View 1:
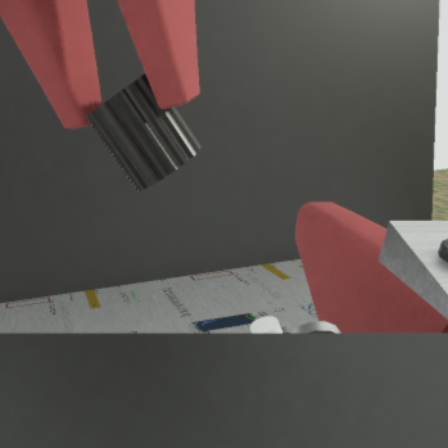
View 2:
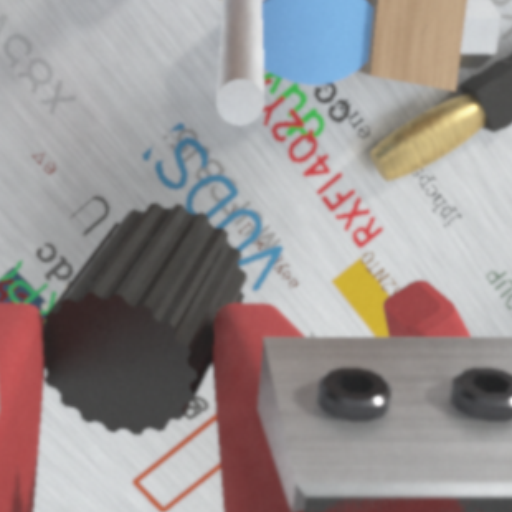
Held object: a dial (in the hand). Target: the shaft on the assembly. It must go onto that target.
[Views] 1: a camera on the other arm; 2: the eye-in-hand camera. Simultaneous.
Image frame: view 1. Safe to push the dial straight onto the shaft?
Not yet. Tilt the dial's back end 13 degrees right and 6 degrees closer to the camera, pivoting on its leading end. Move the dial 7 mm right and 1 mm closer to the camera. Then push it straight on.
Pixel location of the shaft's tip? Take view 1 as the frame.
(263, 324)
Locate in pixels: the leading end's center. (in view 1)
(168, 169)
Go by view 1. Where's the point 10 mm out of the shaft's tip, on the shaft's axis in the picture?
(250, 288)
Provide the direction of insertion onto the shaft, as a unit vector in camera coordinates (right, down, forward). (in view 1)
[0.39, 0.86, 0.33]
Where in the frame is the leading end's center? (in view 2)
(173, 271)
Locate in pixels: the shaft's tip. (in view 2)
(240, 102)
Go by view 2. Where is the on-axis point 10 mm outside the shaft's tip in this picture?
(239, 130)
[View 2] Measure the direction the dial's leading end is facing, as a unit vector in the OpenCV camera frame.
[0.33, -0.56, 0.76]
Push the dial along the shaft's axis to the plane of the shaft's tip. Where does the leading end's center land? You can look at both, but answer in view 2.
(191, 118)
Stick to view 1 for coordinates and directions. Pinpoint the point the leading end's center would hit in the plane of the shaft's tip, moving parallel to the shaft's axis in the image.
(234, 333)
